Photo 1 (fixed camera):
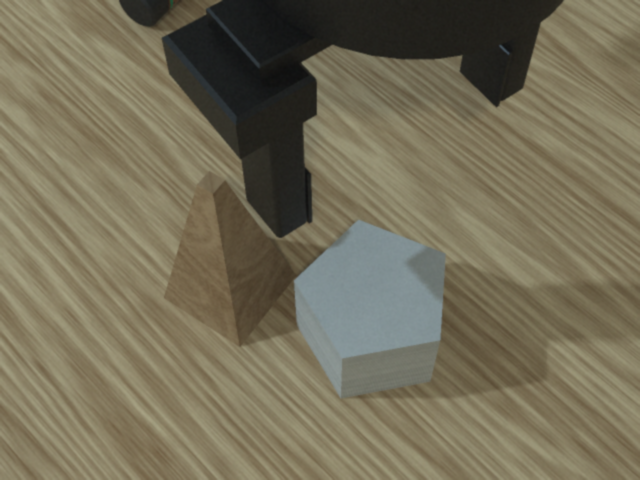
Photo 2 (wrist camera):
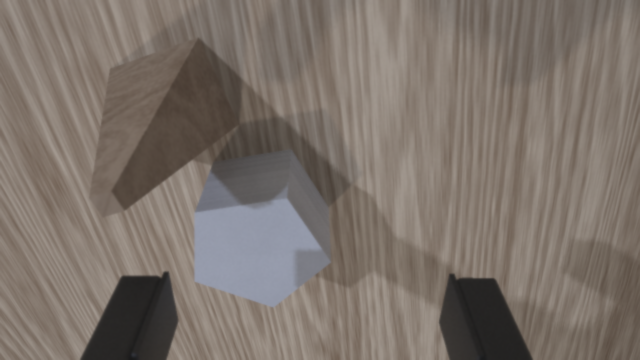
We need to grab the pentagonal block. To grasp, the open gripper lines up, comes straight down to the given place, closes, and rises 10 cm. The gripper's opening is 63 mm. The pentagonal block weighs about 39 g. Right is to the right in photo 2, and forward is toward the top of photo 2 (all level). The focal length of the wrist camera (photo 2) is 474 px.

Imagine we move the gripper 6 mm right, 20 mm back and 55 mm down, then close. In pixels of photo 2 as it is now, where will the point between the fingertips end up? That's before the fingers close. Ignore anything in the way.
[328, 222]

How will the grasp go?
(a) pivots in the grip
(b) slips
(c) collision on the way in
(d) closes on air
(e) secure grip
c
